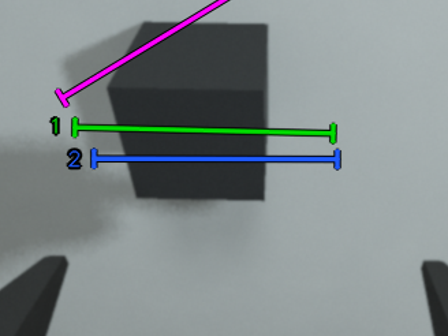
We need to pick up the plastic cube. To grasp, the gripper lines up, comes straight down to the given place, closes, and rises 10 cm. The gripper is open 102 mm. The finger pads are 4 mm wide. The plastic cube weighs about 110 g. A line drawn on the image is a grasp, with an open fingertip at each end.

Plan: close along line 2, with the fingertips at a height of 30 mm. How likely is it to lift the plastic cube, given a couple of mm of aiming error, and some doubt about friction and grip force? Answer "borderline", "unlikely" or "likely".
likely
